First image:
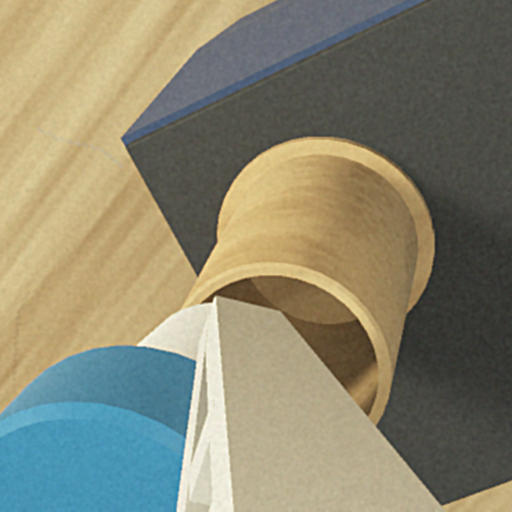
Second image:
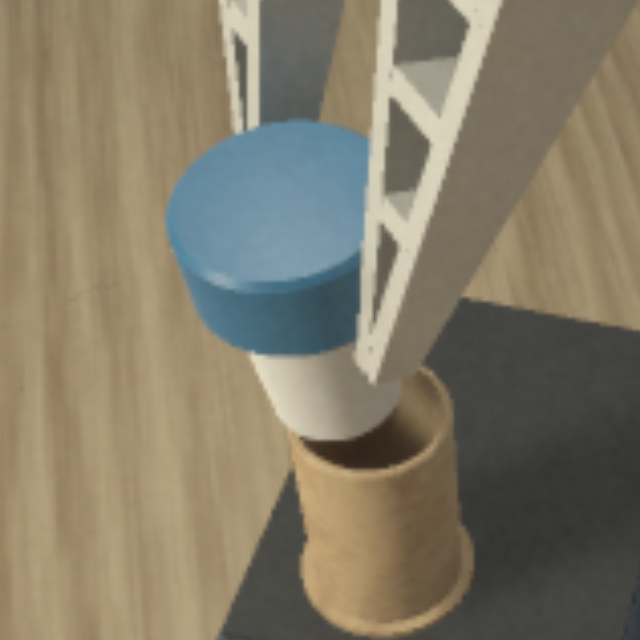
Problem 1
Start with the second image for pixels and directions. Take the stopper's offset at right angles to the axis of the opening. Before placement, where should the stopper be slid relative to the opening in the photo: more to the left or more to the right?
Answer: It should be slid more to the right.
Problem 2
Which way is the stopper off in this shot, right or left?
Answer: It's off to the left.
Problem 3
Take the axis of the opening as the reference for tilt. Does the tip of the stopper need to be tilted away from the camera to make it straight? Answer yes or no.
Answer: no
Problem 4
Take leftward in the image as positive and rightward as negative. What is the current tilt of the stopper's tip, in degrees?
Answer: -5.0°
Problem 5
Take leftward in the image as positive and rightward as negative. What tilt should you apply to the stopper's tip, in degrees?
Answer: 5.0°
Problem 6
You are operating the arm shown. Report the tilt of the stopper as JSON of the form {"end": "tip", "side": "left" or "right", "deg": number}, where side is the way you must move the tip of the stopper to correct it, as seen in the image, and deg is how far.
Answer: {"end": "tip", "side": "left", "deg": 5.0}
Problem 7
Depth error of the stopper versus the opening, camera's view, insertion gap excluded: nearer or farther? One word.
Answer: nearer
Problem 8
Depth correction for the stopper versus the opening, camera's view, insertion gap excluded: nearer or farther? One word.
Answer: farther
